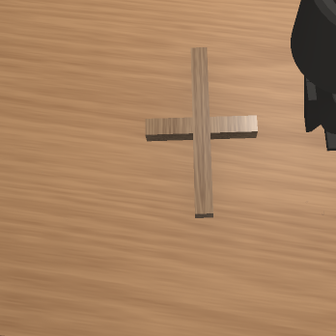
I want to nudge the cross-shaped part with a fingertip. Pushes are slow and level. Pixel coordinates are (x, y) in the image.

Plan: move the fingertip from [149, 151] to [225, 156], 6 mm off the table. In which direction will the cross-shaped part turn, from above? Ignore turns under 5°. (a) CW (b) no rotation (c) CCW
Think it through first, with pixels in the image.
In the image, it goes mostly right.
The center of mass is at [201, 128].
The push's line passes below the center of mass.
Pushing right, below the center of mass, turns it counterclockwise.
Answer: c
